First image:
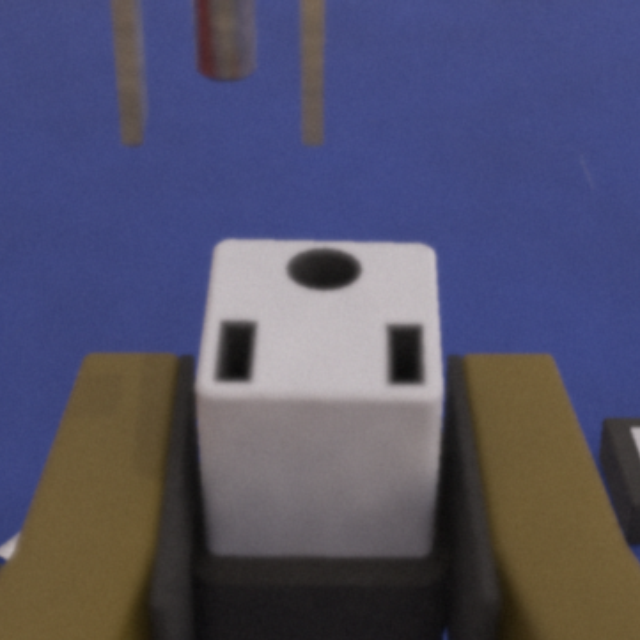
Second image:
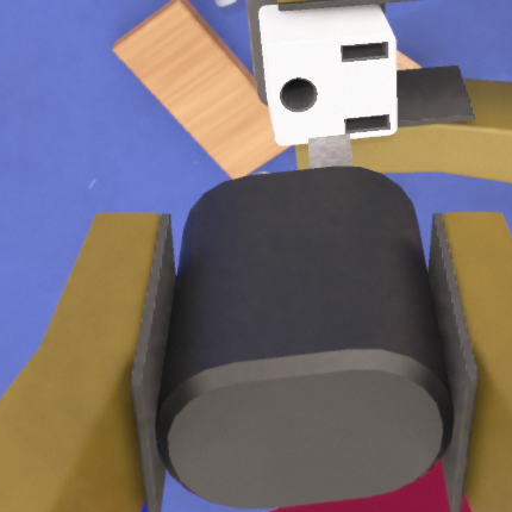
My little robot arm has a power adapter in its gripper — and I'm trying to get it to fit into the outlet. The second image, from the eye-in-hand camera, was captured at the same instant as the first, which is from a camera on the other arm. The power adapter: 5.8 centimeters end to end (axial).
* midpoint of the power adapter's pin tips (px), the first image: (225, 103)
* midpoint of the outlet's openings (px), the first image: (322, 312)
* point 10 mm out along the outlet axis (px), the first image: (322, 201)
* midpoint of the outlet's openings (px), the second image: (334, 91)
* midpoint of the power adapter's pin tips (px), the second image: (301, 179)
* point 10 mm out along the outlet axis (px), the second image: (343, 119)
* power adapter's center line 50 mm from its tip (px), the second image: (306, 396)
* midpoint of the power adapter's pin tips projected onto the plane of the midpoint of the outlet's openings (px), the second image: (291, 137)
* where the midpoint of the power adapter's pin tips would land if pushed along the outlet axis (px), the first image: (231, 255)
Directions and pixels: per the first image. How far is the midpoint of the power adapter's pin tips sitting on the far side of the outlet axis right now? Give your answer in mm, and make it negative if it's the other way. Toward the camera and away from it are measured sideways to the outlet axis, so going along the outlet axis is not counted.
+8.0
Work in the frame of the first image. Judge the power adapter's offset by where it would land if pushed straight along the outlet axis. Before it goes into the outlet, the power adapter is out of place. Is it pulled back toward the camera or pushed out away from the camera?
Pushed out
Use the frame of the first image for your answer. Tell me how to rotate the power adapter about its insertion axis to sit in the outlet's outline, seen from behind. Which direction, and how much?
Clockwise, 3.5 degrees
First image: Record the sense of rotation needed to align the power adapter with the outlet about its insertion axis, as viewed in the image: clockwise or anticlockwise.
clockwise
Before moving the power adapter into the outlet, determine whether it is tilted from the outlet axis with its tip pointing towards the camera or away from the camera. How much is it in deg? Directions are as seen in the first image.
towards, 5.9°
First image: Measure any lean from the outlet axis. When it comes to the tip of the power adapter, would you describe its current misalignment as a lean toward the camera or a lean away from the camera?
Toward
